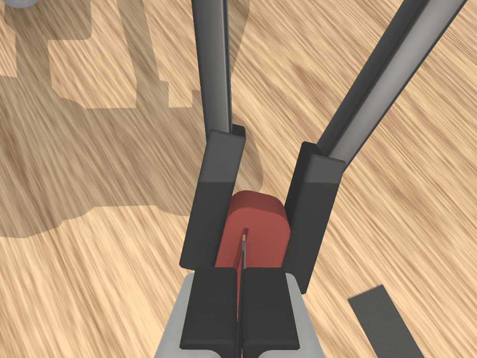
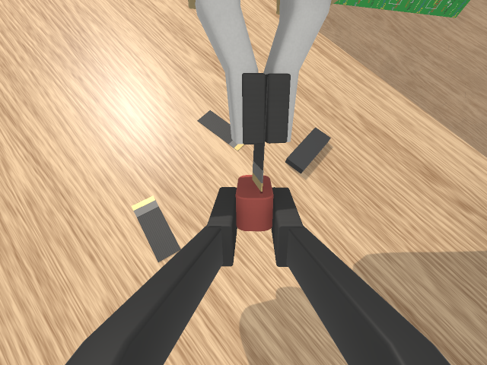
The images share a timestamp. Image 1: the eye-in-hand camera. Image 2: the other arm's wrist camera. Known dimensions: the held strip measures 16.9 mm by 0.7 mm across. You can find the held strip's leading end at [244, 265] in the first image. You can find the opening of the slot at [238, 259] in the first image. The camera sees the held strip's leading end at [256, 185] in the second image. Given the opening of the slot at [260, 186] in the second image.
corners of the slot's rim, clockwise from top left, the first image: [244, 228], [248, 229], [232, 289], [228, 288]
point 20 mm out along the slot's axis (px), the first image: [237, 298]
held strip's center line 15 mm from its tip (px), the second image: [258, 154]
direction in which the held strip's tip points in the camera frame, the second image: [-0.03, 0.93, 0.37]
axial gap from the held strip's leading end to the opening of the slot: 0.2 mm
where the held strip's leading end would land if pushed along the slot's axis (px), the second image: [256, 185]
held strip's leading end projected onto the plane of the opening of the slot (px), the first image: [244, 264]
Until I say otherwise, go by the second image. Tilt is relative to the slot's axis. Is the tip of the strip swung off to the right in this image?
No.
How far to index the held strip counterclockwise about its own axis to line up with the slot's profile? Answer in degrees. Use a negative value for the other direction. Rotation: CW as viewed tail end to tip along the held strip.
-13.5
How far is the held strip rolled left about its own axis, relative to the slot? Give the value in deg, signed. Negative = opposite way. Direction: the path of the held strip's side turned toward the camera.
-13.5
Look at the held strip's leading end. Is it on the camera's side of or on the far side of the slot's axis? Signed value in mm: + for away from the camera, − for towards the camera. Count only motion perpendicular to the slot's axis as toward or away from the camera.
1.0
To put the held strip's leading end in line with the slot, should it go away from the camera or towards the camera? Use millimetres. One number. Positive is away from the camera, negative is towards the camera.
-1.0
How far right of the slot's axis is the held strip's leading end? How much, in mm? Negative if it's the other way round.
-1.9
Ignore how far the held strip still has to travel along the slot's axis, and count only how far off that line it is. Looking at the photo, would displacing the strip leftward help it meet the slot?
No
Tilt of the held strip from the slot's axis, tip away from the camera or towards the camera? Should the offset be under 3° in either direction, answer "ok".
ok
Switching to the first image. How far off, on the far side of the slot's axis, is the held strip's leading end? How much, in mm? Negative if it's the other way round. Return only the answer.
1.5
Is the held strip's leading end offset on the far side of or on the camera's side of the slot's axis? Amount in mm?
far side, 1.5 mm
